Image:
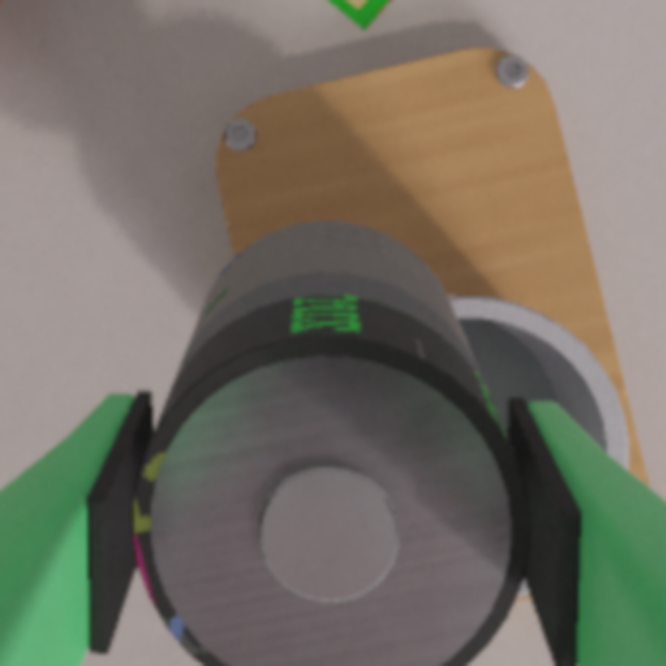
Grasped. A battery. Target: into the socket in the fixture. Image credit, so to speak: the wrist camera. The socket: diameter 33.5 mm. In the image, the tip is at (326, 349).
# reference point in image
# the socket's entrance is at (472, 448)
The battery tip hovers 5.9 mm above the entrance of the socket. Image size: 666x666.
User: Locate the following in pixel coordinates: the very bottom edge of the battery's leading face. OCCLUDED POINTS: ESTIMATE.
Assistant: (327, 475)
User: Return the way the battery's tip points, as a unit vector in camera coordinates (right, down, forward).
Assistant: [0.11, -0.14, 0.98]
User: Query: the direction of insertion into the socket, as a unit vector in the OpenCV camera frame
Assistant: [0.12, 0.06, 0.99]
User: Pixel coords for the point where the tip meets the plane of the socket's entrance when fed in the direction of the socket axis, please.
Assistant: (326, 347)
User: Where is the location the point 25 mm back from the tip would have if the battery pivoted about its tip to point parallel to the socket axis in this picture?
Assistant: (325, 359)
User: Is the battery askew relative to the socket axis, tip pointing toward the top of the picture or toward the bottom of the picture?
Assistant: up
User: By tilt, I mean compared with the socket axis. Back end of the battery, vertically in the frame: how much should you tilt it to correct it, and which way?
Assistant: 12°, up
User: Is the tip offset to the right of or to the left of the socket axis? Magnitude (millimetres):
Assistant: left, 18.4 mm
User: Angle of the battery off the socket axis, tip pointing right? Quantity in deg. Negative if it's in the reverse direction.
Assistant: 0
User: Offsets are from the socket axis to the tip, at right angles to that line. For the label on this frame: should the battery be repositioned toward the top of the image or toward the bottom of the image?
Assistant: Bottom
